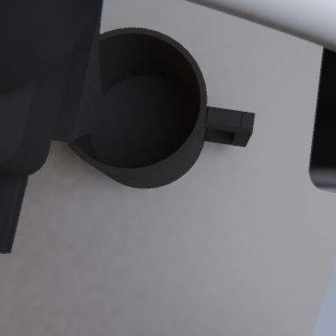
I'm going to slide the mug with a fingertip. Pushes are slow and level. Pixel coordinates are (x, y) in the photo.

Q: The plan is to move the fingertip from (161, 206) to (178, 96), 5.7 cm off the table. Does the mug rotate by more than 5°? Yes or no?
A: Yes
